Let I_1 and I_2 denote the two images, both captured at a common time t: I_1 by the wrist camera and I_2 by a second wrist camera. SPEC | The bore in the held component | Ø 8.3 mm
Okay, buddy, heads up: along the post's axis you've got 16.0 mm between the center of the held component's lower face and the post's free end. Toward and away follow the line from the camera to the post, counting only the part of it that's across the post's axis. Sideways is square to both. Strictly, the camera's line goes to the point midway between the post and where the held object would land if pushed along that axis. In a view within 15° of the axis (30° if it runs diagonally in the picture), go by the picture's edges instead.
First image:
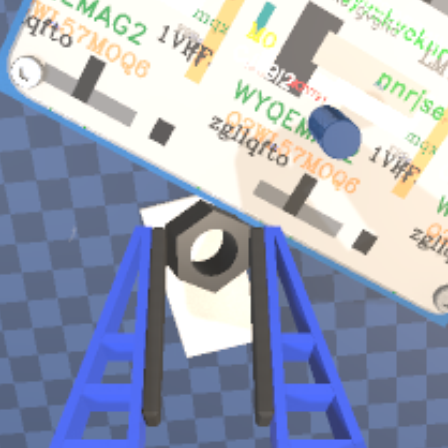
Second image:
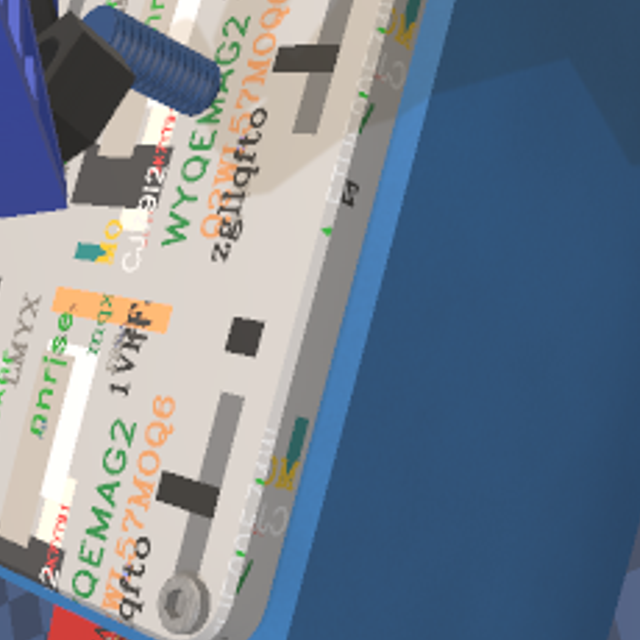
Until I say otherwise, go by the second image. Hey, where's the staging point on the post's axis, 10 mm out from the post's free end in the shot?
(27, 0)
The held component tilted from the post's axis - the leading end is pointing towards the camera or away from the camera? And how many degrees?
Towards, 14°
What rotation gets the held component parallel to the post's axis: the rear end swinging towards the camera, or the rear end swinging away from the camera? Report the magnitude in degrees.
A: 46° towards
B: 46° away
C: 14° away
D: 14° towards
D
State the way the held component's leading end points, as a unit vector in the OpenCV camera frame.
[0.63, 0.47, 0.62]
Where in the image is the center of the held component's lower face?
(81, 117)
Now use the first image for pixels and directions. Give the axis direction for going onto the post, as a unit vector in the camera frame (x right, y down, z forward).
[0.00, -0.30, 0.95]
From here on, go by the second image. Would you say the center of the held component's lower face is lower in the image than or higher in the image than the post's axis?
Lower
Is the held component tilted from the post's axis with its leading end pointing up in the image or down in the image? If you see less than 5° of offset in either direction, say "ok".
Down
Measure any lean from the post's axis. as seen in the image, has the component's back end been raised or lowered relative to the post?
it's been raised.
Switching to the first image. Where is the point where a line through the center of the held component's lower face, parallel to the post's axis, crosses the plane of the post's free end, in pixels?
(201, 210)
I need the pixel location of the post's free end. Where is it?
(341, 140)
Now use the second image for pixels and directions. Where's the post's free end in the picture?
(92, 33)
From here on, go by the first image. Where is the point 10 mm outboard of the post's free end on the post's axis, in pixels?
(352, 151)
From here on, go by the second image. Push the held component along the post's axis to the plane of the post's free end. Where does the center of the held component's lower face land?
(201, 172)
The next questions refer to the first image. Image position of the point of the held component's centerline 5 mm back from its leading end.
(210, 249)
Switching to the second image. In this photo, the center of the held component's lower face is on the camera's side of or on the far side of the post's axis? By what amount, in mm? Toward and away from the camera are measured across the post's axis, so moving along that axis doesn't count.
Camera's side, 29.2 mm
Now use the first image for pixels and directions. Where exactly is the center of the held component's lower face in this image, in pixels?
(200, 238)
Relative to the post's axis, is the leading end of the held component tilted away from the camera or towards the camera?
Towards
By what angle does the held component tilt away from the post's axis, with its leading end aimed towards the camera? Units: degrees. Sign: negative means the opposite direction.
8
